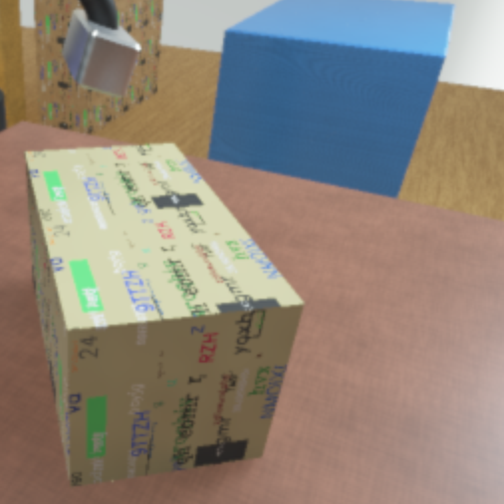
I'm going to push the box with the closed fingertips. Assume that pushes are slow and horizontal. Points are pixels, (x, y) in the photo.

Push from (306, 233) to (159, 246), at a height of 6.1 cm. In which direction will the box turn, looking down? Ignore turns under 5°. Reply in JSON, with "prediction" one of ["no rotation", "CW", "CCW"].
{"prediction": "no rotation"}
